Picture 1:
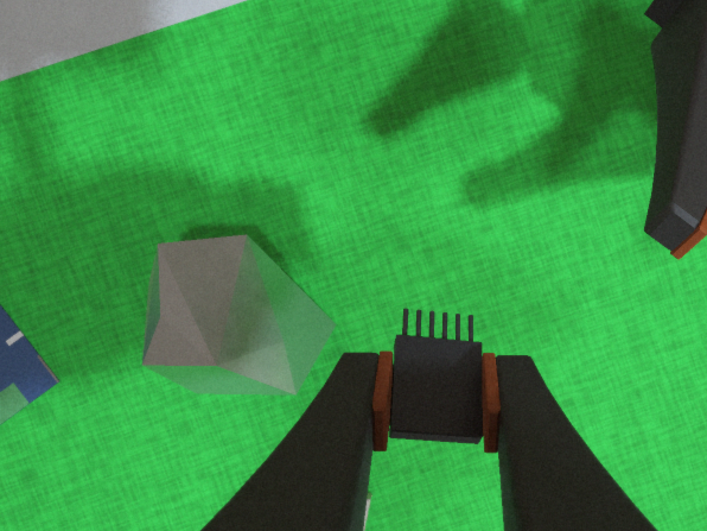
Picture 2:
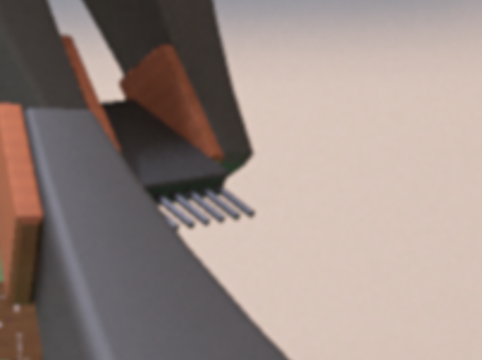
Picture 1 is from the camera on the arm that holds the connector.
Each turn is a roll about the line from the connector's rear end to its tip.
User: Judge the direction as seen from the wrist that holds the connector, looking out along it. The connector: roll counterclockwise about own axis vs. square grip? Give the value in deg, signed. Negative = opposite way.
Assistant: -9

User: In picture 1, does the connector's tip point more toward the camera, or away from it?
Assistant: Away
